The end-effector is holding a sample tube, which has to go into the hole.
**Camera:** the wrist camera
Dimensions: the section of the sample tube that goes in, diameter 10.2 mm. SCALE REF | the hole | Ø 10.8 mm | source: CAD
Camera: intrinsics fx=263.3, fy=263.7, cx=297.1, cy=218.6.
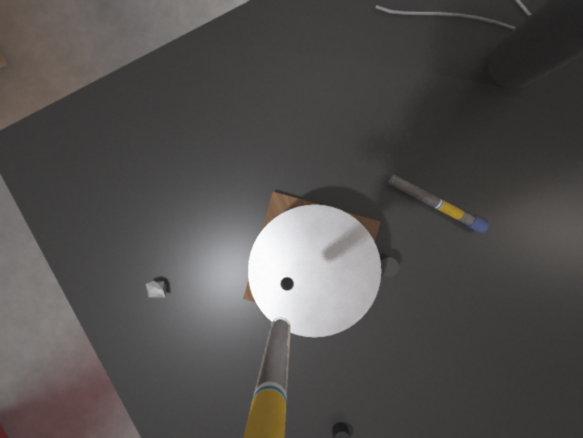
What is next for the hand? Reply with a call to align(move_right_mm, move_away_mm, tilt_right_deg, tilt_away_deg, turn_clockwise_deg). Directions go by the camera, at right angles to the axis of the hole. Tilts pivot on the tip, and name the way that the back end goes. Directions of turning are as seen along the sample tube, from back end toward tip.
align(0.1, 0.0, 0, 0, 0)
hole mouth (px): [287, 283]
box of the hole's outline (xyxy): [280, 277, 293, 290]
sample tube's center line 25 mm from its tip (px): [276, 352]
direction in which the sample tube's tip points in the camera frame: [0.00, -0.02, 1.00]
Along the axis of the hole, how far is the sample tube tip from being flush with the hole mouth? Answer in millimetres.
Can't tell exactly at this size: probably 77 to 100 mm. A closer look would settle it.
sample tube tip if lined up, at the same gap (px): [280, 326]
